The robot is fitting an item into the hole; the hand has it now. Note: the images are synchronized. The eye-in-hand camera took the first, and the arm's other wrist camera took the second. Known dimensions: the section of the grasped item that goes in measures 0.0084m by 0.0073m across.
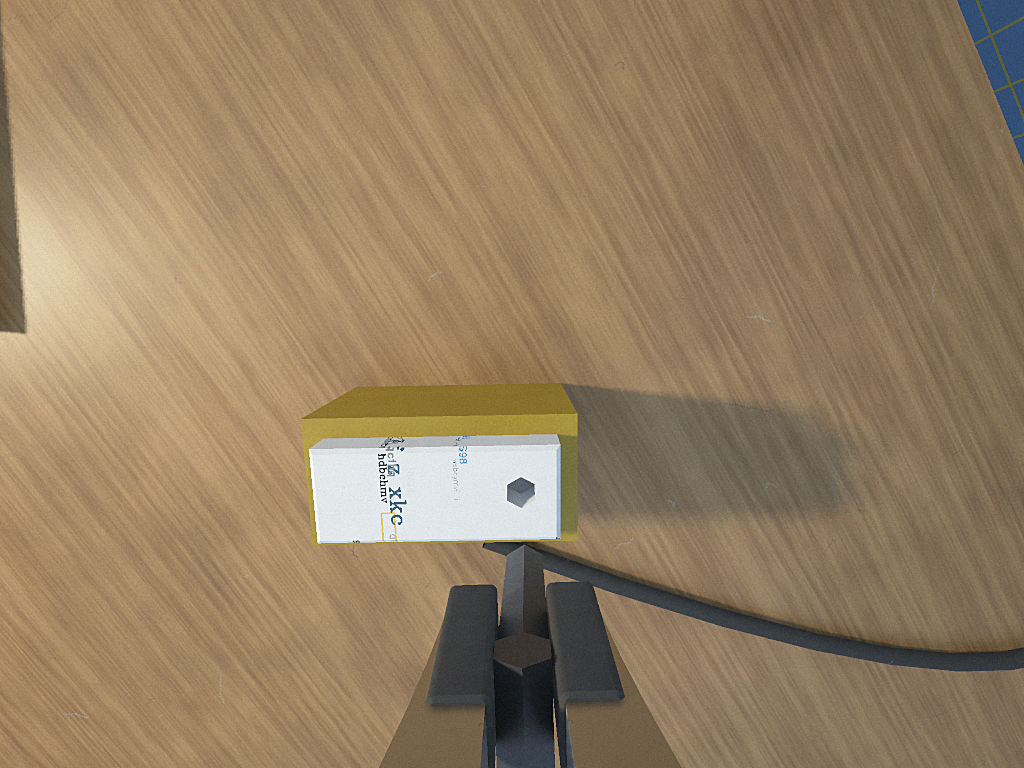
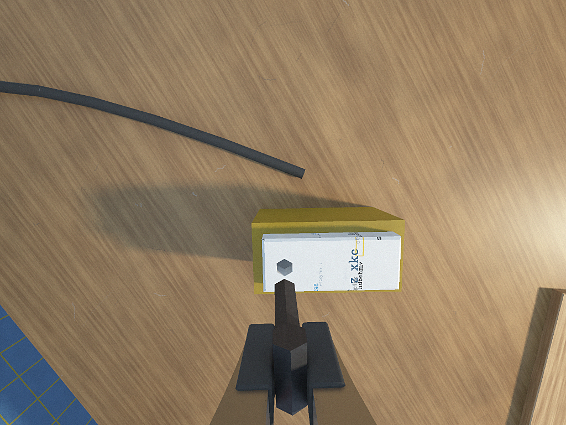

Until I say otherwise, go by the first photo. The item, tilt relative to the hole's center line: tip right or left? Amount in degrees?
right, 1°
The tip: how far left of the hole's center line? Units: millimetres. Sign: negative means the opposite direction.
0.0
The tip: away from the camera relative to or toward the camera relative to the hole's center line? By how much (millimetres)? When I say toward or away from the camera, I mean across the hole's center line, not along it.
away, 3.2 mm
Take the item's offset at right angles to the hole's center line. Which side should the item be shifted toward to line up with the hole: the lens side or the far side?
the lens side
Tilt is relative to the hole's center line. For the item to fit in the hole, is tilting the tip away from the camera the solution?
No
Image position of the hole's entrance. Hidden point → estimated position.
(521, 492)
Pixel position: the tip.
(524, 563)
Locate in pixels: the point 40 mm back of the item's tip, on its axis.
(523, 683)
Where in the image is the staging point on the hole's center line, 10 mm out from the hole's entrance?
(522, 508)
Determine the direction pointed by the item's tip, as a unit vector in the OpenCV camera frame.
[0.03, -0.02, 1.00]
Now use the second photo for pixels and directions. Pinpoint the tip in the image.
(284, 288)
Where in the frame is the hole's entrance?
(284, 267)
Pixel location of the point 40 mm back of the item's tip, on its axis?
(291, 385)
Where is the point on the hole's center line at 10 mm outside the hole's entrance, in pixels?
(284, 275)
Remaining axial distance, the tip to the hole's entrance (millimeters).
30.2 mm
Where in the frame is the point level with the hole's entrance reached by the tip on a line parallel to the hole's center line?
(284, 261)
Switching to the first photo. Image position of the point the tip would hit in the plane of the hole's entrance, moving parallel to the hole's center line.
(521, 504)
